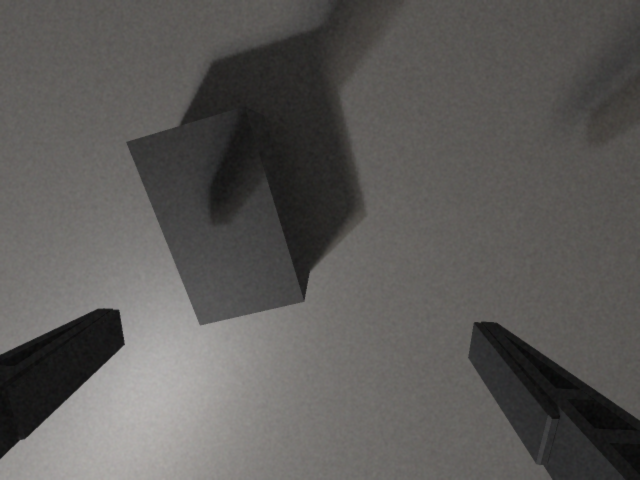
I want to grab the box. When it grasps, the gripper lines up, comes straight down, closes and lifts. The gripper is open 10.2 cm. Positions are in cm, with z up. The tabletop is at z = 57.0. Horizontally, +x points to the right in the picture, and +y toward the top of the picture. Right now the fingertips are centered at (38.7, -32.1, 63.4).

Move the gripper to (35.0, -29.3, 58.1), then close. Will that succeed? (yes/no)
yes
